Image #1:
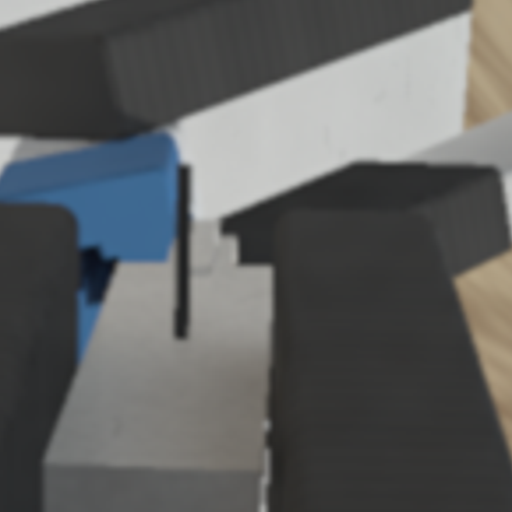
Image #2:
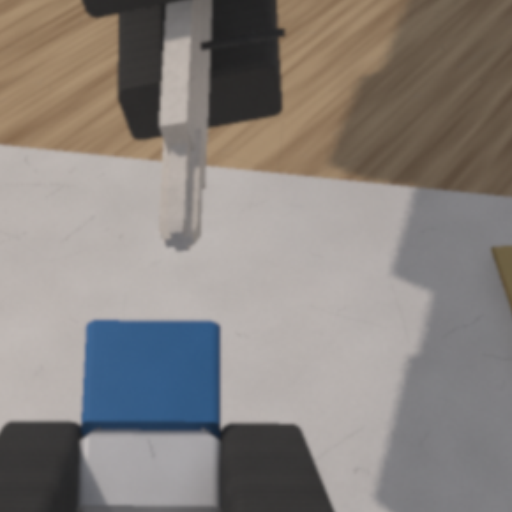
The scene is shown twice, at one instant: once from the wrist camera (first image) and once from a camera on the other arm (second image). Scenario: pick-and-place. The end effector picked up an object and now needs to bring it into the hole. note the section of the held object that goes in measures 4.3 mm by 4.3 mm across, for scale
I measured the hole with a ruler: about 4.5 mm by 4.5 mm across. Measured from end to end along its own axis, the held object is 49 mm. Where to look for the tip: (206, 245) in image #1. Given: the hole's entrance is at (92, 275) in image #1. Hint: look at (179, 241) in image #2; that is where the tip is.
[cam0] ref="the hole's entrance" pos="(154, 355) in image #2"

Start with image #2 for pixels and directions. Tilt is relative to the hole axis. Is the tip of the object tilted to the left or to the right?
The tip is tilted to the left.
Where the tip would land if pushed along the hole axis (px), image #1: (210, 216)
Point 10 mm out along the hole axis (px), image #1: (79, 314)
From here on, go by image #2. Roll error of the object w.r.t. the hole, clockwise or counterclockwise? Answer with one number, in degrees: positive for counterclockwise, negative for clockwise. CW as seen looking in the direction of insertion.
-13
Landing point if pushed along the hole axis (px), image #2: (178, 305)
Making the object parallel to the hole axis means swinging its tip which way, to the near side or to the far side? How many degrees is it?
1 deg to the far side
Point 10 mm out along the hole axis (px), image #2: (156, 282)
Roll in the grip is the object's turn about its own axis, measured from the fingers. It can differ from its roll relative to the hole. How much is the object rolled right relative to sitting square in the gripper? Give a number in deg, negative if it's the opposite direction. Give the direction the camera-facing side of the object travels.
0
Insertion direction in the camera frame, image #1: [0.01, -0.33, 0.94]
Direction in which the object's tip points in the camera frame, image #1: [0.03, -0.31, 0.95]
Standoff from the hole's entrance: 8.1 mm
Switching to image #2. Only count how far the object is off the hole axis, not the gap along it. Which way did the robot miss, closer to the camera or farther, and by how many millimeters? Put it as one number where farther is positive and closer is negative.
-9.7 mm
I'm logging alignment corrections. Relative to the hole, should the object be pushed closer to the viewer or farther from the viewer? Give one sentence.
It should be pushed farther from the viewer.
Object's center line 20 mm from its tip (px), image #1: (189, 323)
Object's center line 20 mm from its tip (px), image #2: (185, 101)
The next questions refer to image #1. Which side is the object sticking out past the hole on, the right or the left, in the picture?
right
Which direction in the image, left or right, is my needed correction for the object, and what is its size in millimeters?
Left, 7.5 mm
